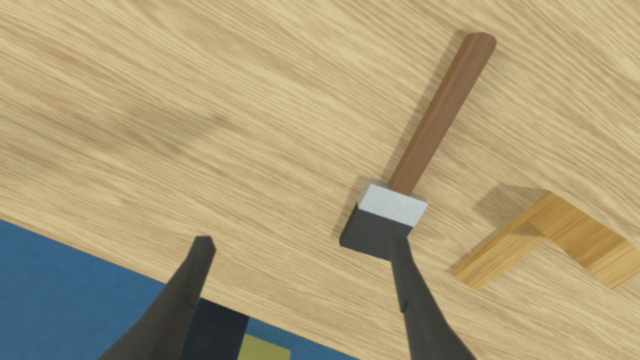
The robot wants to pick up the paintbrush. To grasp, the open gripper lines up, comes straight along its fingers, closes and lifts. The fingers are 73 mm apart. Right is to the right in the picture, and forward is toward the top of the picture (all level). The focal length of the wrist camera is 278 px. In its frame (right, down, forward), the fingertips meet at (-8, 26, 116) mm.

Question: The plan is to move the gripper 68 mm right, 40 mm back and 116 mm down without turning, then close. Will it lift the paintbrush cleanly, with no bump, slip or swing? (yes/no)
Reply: no

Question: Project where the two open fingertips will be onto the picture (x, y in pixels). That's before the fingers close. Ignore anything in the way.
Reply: (350, 195) and (436, 196)

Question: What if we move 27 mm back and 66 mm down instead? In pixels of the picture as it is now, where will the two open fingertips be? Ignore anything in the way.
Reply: (256, 212) and (365, 213)

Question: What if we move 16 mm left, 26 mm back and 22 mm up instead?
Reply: (164, 332) and (352, 336)

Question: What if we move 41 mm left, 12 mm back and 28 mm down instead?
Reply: (159, 226) and (297, 227)
